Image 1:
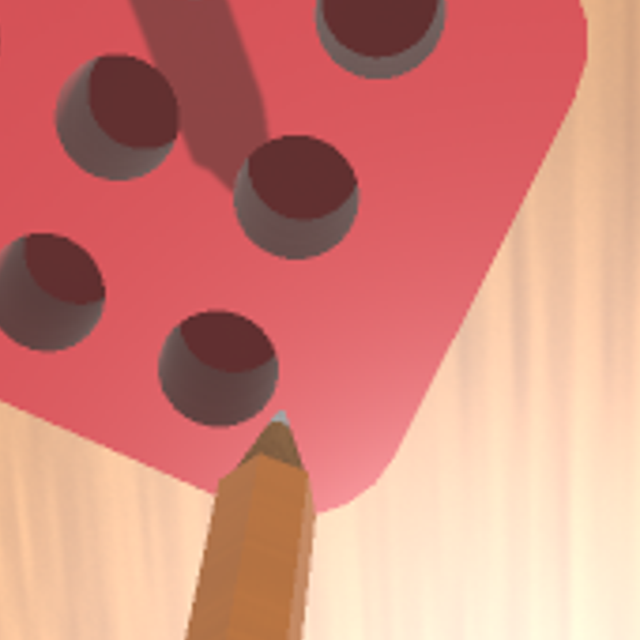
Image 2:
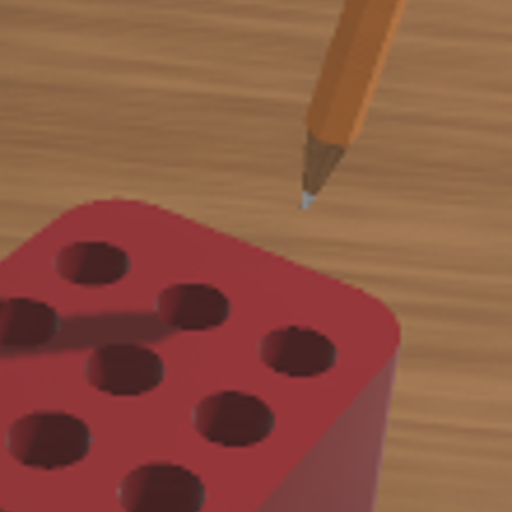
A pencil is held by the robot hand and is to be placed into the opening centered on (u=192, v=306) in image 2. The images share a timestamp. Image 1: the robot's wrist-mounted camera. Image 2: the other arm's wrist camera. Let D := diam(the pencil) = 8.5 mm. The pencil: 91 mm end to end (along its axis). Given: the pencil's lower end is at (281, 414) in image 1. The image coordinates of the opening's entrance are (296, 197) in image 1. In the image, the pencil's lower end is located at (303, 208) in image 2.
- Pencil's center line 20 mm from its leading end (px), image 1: (262, 529)
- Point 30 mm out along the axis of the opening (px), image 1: (280, 261)
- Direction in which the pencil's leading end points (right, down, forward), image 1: [0.14, -0.47, 0.87]
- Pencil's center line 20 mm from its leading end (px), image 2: (340, 103)
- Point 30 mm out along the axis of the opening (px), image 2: (205, 146)
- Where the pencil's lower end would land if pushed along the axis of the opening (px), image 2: (290, 320)
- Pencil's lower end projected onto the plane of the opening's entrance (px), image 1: (291, 353)
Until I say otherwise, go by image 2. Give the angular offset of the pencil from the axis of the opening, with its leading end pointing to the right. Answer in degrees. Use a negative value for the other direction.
-10
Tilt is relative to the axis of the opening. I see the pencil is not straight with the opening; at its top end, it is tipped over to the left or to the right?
It is tipped to the right.
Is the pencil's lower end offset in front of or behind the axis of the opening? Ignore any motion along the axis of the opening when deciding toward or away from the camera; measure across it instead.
In front
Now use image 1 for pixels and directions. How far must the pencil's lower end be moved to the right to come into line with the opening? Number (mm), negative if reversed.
0.1
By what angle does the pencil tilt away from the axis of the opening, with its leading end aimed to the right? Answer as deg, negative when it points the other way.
1
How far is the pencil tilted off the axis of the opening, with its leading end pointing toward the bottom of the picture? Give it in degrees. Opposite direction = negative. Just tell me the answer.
-10
